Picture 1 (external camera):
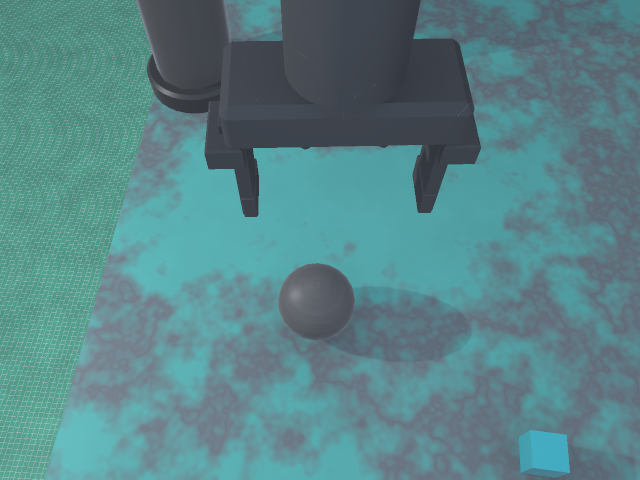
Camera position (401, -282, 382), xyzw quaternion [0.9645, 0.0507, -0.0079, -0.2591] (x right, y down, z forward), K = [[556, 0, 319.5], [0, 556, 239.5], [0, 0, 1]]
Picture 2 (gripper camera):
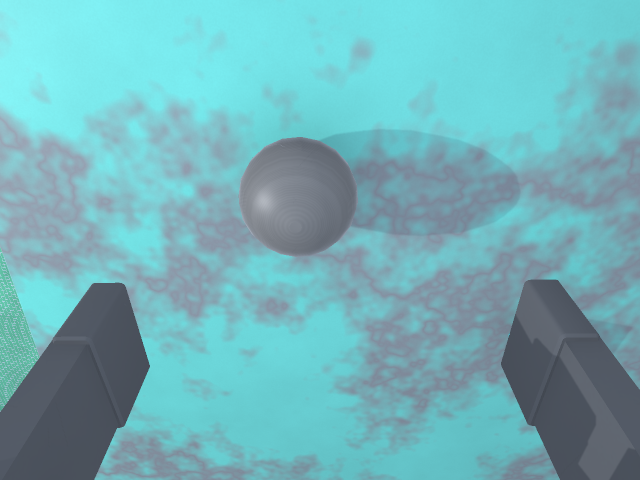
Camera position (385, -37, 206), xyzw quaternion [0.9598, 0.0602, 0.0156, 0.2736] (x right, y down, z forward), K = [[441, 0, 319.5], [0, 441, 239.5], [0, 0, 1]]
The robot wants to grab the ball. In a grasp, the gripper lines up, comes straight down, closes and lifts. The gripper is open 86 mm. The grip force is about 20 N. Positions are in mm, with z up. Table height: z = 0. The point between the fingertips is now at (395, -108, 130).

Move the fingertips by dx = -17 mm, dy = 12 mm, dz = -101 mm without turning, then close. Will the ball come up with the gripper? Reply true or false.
false

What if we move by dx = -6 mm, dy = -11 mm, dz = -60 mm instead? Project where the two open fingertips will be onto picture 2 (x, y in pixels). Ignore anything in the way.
(183, 231) and (422, 229)

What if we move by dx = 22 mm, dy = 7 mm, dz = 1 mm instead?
(236, 315) and (619, 312)
